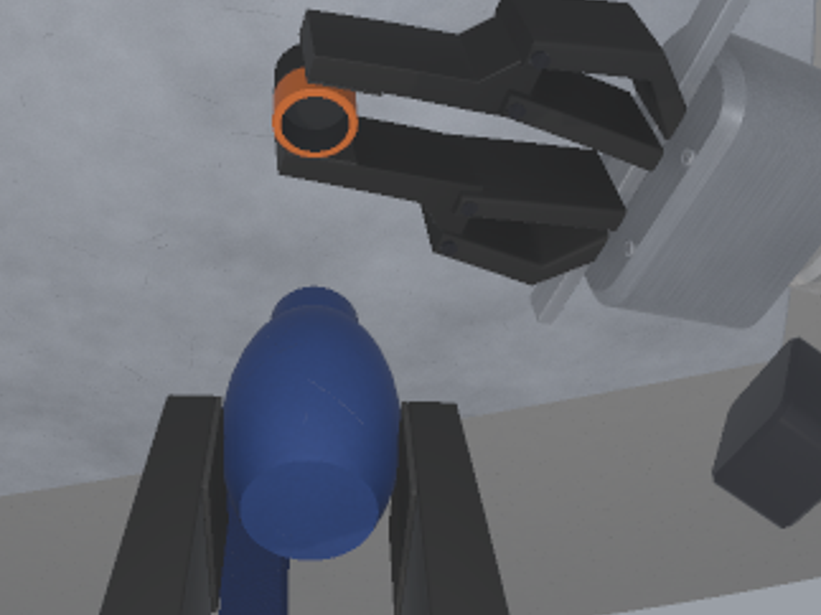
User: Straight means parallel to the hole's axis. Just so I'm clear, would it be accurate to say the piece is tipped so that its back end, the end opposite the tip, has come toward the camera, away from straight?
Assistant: Yes

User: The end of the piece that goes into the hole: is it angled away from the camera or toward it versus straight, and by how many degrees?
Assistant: Away from the camera, 16°

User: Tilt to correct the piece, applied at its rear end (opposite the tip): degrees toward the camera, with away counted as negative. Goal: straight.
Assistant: -16°

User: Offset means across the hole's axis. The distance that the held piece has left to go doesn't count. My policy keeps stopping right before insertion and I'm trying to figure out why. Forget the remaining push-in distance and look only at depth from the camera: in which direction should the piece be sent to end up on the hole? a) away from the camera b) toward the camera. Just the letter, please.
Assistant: a
